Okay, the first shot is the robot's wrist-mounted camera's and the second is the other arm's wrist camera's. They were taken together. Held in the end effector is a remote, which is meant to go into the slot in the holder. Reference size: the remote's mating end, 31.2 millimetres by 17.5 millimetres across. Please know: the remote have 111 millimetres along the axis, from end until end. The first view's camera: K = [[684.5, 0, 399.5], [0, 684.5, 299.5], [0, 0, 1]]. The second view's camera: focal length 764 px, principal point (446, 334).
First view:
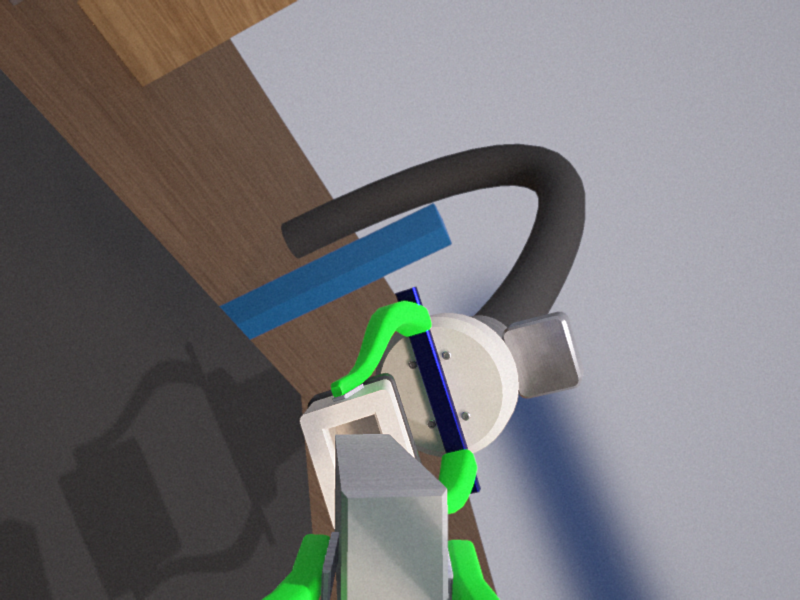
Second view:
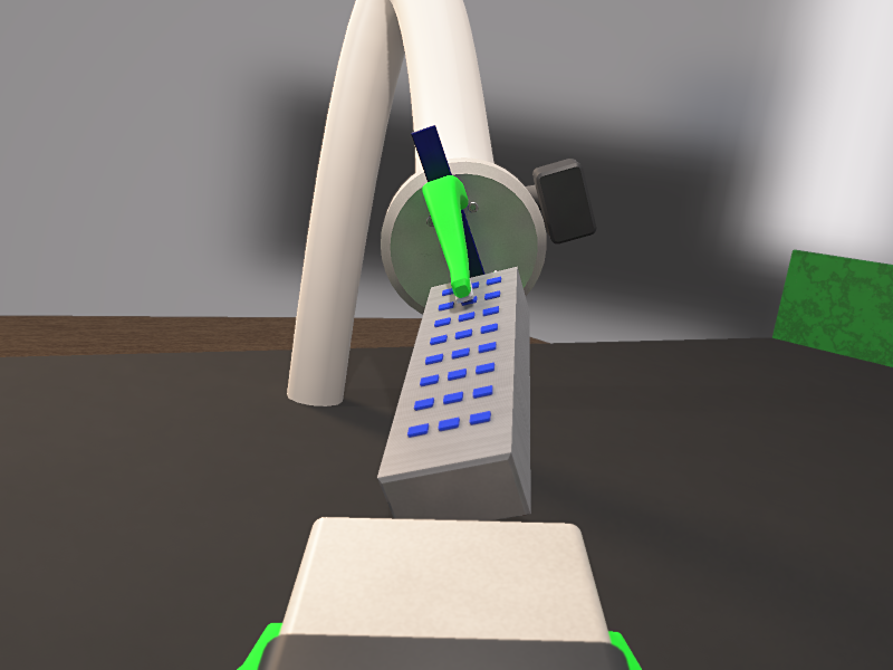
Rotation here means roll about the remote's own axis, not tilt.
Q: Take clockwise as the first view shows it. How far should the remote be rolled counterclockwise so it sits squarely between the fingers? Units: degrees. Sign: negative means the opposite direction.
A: -3
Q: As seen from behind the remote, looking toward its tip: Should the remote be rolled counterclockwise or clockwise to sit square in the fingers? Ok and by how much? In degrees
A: clockwise, 3°
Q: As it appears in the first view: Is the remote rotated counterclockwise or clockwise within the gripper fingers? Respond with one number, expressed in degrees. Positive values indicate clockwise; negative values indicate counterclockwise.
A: -3
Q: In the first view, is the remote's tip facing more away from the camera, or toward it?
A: away
